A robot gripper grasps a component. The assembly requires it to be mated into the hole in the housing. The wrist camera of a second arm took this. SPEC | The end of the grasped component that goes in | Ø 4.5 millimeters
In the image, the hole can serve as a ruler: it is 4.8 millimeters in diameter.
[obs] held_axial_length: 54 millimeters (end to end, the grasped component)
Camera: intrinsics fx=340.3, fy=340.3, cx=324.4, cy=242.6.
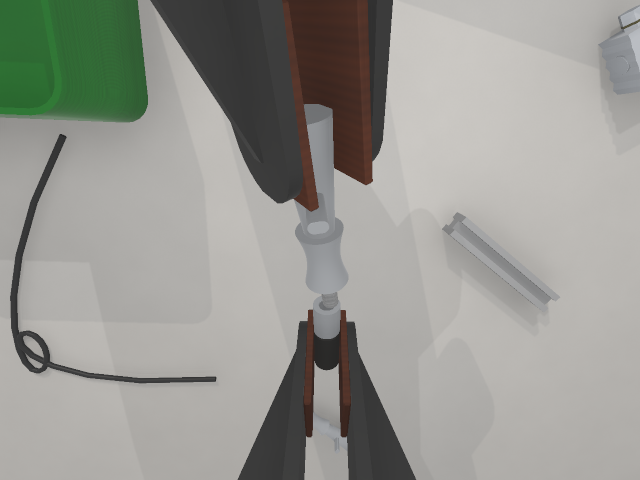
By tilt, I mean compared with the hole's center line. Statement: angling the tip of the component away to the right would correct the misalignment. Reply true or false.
false
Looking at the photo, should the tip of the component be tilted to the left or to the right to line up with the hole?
To the left.
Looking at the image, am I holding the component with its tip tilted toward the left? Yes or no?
No
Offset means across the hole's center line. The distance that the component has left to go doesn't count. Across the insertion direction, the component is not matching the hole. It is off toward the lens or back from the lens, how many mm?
Toward the lens, 5 mm.
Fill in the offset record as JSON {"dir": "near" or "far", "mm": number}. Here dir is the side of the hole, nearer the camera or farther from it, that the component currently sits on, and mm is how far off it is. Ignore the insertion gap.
{"dir": "near", "mm": 5}
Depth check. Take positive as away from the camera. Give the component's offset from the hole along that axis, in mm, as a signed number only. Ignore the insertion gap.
-5
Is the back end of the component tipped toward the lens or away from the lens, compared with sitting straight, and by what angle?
Toward the lens, 5°
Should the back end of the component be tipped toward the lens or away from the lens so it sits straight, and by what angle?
Away from the lens, 5°
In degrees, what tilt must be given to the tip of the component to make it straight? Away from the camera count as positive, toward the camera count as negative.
-5°
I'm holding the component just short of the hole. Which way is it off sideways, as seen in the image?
Right.
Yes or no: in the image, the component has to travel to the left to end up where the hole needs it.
Yes
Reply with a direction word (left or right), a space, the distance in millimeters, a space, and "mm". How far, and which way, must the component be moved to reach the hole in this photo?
left 1 mm
